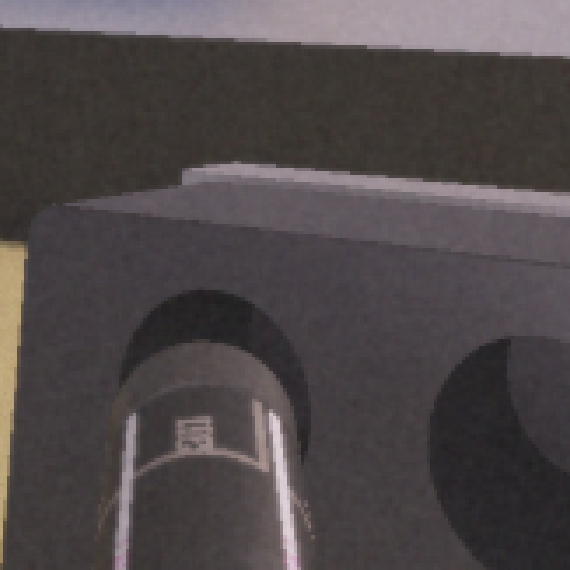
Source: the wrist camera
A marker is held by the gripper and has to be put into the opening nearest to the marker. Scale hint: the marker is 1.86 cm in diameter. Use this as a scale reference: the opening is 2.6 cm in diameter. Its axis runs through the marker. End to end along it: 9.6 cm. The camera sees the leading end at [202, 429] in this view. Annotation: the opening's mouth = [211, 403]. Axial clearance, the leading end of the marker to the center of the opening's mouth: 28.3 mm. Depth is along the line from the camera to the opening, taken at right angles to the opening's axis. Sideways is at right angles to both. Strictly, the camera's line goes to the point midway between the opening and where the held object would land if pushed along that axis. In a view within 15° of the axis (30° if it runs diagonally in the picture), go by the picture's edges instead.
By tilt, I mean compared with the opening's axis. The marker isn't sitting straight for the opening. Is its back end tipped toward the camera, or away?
Toward

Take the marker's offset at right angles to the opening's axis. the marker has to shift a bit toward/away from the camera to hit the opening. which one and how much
away, 12.3 mm

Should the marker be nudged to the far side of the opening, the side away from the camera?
Yes

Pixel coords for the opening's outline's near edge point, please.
[297, 356]

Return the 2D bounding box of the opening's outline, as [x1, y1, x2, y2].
[118, 289, 310, 523]

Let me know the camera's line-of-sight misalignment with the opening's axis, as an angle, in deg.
27°

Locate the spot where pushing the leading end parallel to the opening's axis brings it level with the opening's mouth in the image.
[300, 374]

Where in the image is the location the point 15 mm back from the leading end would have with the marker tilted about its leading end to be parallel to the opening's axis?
[133, 467]
